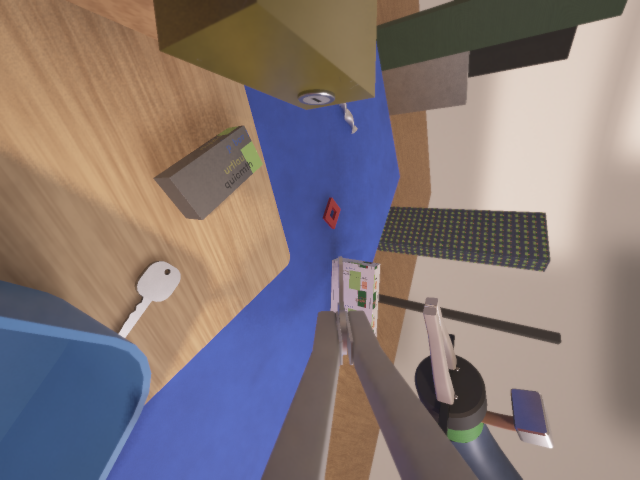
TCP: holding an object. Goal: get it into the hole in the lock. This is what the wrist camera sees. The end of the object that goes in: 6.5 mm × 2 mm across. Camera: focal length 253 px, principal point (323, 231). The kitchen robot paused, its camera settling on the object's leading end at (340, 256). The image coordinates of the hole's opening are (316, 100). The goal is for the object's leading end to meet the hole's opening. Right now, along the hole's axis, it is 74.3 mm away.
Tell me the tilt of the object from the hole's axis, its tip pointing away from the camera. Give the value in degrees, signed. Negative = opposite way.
1
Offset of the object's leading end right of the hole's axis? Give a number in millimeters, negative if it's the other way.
10.6
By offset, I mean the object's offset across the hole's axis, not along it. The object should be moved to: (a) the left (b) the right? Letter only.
a
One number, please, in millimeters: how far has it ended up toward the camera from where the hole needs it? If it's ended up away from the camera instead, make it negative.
+6.1 mm
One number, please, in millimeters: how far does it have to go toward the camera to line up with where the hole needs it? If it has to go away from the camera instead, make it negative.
-6.1 mm
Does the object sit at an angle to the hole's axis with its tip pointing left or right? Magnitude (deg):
left, 1°
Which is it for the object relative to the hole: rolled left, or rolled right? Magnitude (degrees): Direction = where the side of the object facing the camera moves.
Unclear from this view: probably between 20° right and 55° right. A closer look or another angle would help.
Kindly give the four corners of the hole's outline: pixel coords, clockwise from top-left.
(310, 98), (314, 97), (322, 101), (318, 102)
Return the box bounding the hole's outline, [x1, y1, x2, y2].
[310, 97, 322, 102]
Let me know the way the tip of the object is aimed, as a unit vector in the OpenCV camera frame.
[-0.04, -0.98, -0.17]
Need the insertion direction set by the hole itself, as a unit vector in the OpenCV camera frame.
[-0.01, -0.98, -0.20]
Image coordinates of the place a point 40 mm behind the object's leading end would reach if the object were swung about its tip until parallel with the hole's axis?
(340, 329)
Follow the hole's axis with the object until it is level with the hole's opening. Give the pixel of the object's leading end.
(339, 95)
